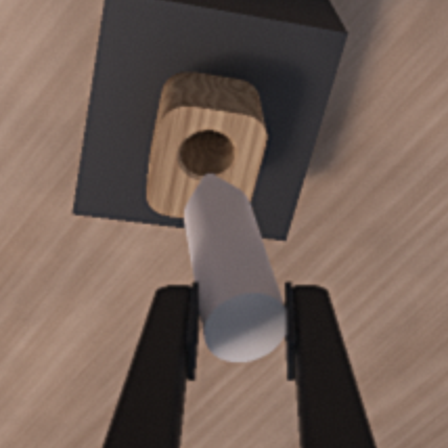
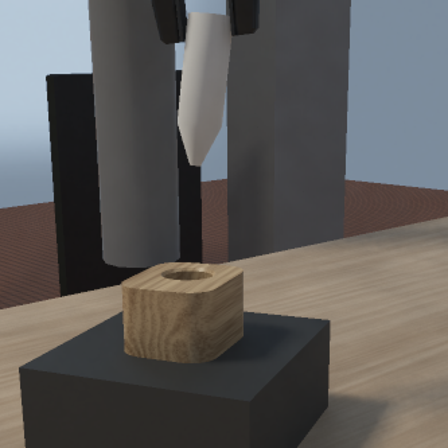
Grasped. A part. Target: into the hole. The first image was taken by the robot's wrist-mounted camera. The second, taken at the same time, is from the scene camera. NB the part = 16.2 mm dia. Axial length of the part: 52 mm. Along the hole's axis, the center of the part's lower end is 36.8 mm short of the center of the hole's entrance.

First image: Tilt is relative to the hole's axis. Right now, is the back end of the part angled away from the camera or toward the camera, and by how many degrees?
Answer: Toward the camera, 3 degrees
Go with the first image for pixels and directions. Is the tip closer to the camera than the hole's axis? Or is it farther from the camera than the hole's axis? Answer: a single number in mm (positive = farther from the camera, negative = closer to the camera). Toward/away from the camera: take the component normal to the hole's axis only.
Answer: -17
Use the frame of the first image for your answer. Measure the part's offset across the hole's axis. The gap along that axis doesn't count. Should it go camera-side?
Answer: No.
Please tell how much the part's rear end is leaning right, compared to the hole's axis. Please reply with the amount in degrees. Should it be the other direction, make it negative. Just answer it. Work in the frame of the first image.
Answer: 7
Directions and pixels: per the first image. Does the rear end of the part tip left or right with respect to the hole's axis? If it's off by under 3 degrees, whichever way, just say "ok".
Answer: right
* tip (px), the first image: (209, 180)
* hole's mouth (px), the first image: (207, 155)
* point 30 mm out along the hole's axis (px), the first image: (210, 215)
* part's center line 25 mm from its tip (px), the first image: (224, 239)
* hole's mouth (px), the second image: (188, 273)
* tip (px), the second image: (195, 165)
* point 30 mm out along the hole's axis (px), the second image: (186, 190)
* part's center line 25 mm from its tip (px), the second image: (202, 95)
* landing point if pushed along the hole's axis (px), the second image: (197, 263)
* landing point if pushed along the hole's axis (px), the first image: (206, 110)
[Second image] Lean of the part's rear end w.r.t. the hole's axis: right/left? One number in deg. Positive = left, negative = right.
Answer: -7
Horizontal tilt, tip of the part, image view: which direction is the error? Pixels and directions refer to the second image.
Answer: Left
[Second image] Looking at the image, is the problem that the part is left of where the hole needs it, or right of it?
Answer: It's right of it.
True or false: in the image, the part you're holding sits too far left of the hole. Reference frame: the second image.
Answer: False
